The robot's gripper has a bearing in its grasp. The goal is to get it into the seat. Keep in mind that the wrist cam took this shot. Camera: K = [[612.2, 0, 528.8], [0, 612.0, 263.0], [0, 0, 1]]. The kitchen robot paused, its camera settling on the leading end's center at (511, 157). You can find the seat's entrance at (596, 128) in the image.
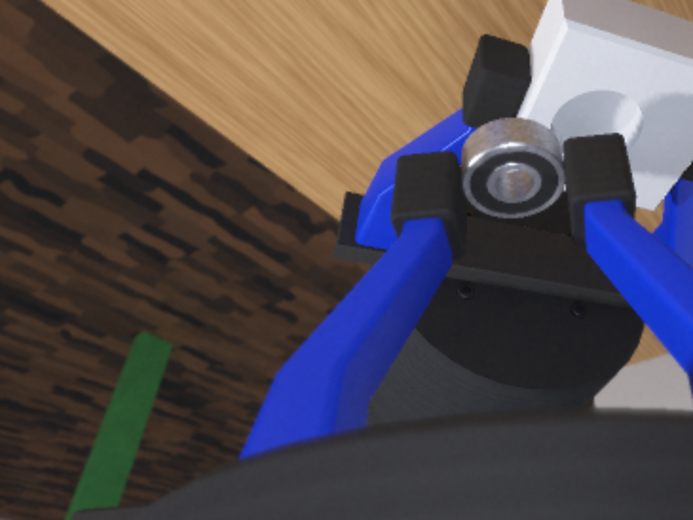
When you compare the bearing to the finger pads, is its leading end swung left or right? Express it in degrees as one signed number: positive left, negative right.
3

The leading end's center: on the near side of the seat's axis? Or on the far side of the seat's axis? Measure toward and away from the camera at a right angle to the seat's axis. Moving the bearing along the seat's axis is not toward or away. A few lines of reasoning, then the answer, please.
Leading end at (511, 157), seat at (596, 128)
Gap along the axis ≈ 15.1 mm
Pushed straight in, it lands at (509, 106)
Its miss has a component of 33.1 px to the near side
Scale that way ≈ 3.8 px/mm
Offset = 33.1 / 3.8 = 8.7 mm
Final answer: near side

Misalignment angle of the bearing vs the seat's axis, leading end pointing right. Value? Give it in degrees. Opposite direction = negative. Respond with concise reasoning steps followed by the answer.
Leading end at (511, 157)
10 mm back along its center line: (515, 196)
If it were straight, that would be at (513, 196)
The difference has a component of 2.4 px right
At about 5.59 px/mm, that's 2.4 / 5.59 = 0.4 mm
Its rear end leans asin(0.4 / 10) = 2° that way, so its leading end points left
Final answer: -2

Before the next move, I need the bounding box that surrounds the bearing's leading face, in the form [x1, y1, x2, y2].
[461, 117, 561, 192]

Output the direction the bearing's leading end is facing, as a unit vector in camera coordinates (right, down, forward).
[-0.09, -0.79, 0.61]
